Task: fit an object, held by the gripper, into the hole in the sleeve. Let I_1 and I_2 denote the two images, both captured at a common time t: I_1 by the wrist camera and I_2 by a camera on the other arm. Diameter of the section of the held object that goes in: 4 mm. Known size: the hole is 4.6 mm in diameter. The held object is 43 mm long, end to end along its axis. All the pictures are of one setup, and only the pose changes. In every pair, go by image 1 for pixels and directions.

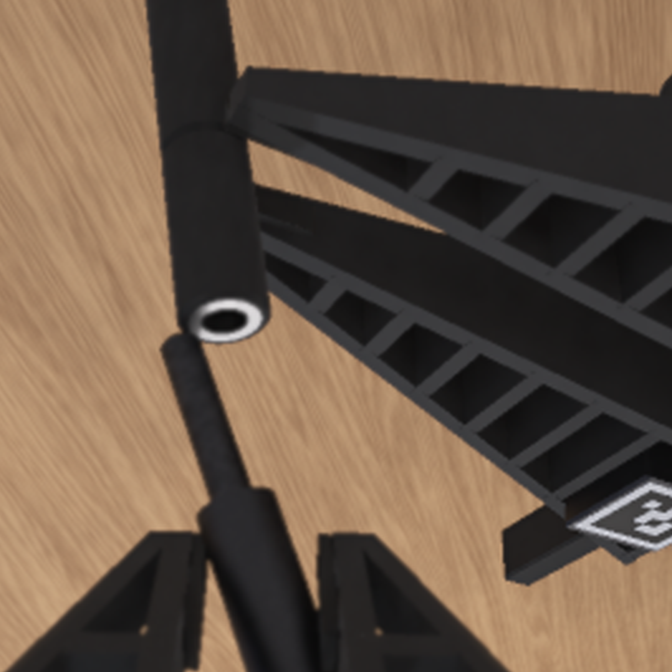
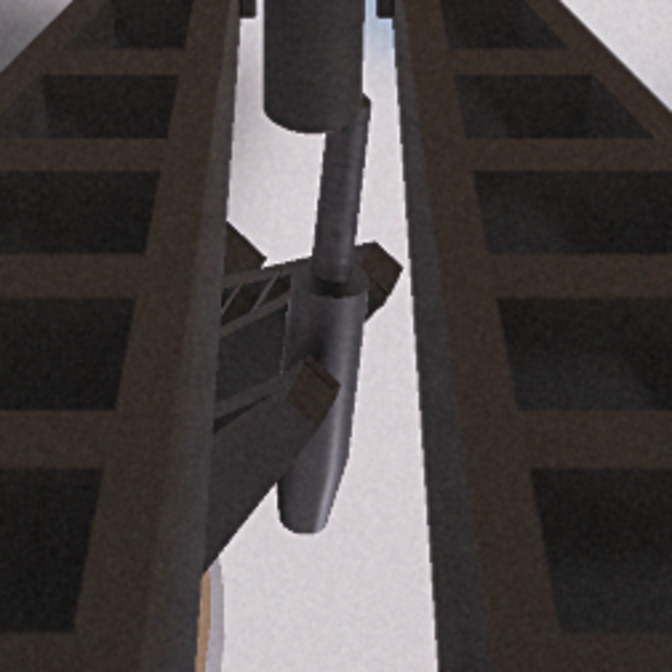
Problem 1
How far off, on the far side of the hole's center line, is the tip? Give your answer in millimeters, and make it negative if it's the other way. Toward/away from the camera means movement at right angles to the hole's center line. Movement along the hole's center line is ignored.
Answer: 1.8
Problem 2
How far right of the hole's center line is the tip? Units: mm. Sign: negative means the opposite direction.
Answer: -4.5
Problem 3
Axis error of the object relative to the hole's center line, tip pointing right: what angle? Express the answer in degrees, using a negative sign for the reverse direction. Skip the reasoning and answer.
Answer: -11.5
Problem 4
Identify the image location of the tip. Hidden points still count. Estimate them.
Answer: (178, 340)

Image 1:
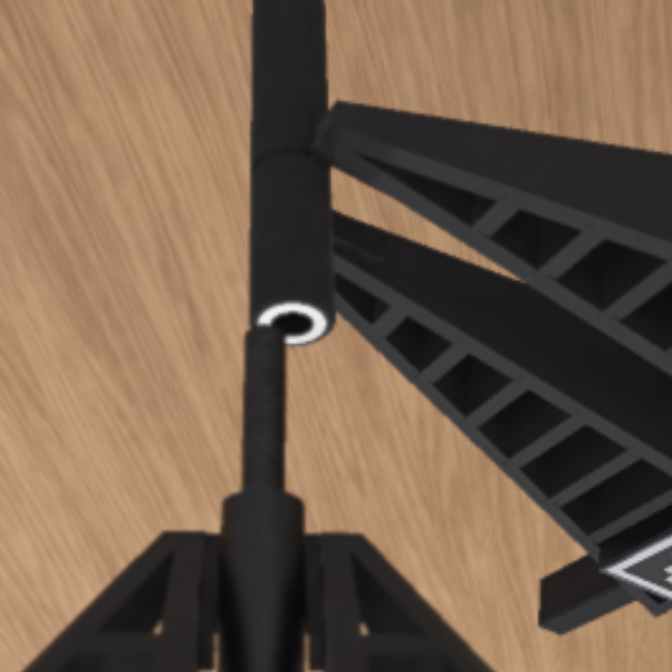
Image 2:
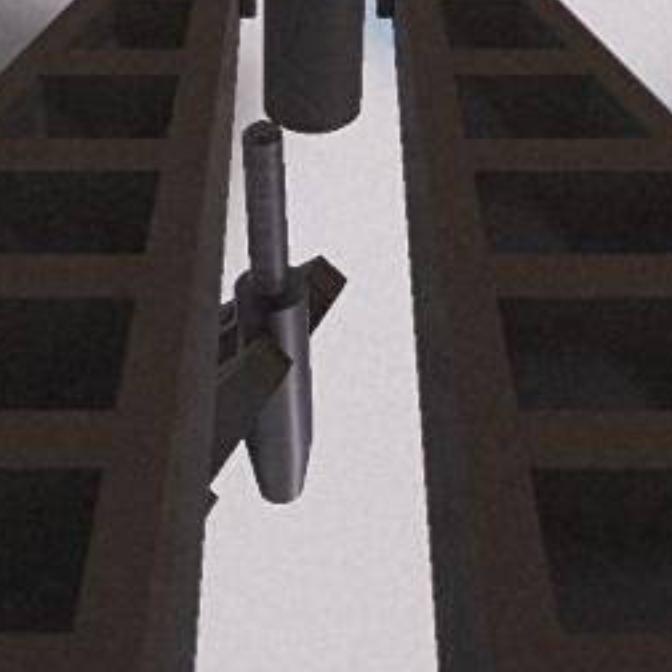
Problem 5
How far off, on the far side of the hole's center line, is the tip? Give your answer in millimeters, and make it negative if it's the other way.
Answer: -6.6
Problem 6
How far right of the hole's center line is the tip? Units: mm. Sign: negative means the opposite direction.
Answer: -2.6
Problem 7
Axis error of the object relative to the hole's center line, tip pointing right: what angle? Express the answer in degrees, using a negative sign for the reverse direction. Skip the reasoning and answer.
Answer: 0.5
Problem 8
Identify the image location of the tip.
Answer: (265, 331)

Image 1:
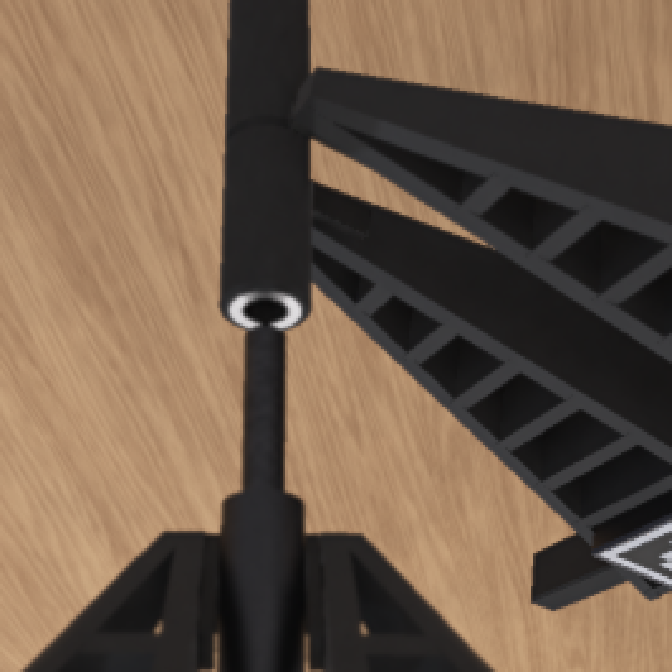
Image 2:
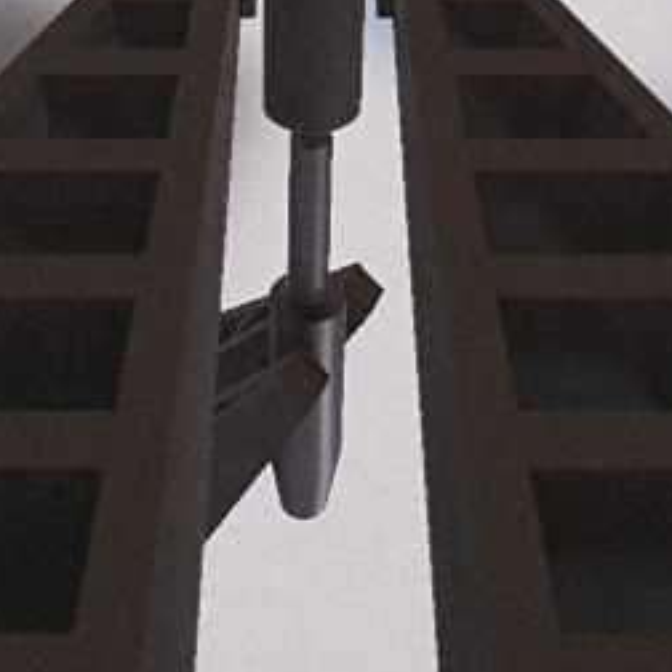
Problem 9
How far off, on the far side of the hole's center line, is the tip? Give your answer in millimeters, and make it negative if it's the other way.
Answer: 0.0
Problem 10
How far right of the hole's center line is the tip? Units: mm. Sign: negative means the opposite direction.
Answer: 0.0
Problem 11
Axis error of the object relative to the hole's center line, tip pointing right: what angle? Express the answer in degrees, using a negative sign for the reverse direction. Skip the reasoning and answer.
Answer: 0.0
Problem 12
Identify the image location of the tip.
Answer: (265, 331)

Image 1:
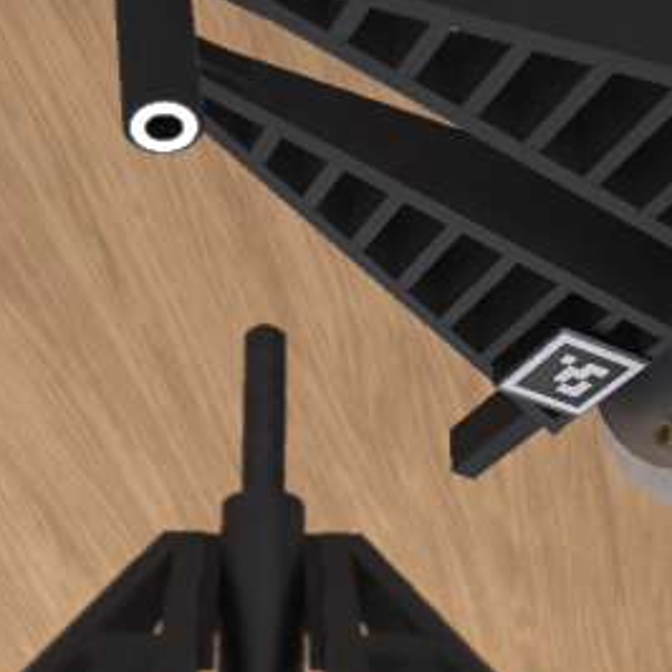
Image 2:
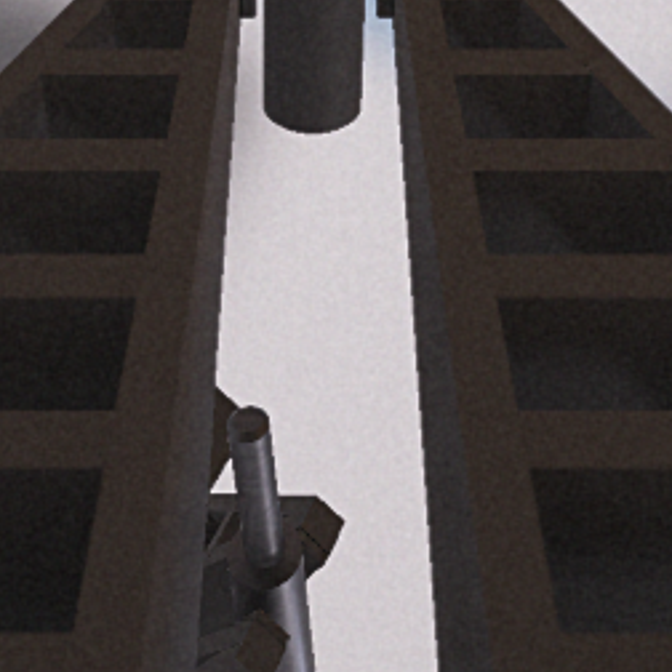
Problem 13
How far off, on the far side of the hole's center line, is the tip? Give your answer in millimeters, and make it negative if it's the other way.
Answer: -1.9
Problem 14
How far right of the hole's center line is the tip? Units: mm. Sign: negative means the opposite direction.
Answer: 8.0
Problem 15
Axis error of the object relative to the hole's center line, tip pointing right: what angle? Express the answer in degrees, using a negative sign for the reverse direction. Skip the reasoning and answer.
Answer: 6.7
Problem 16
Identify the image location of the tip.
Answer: (265, 331)

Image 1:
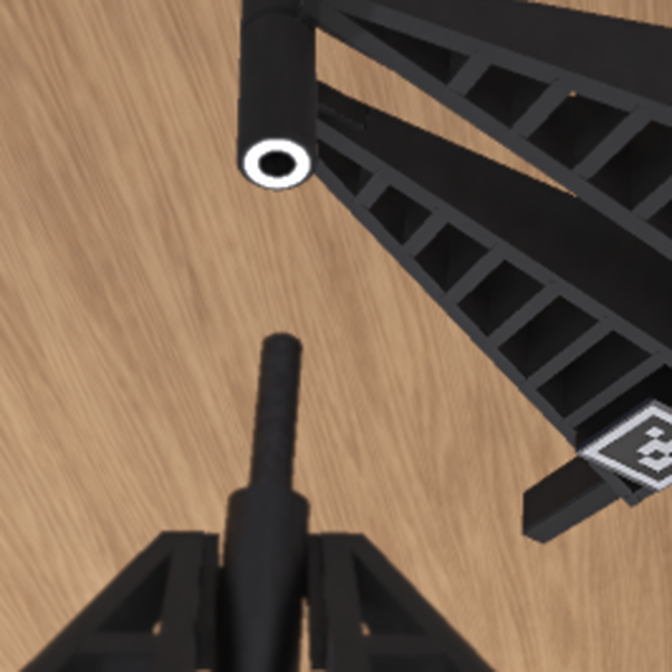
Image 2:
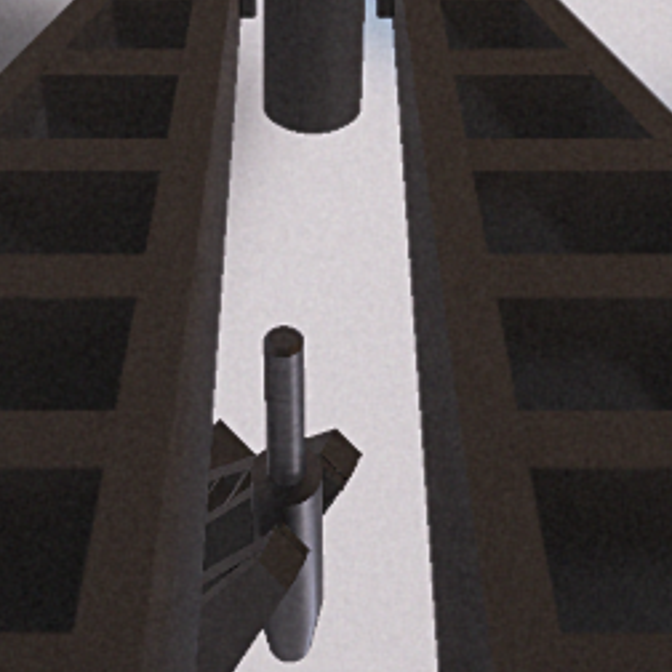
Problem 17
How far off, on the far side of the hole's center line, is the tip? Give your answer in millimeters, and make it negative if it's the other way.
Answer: -2.2
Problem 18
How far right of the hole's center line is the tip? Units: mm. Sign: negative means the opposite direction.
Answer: 0.7
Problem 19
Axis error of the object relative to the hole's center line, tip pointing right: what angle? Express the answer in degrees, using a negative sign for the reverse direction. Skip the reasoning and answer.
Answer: 3.7
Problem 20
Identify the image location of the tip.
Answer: (282, 340)
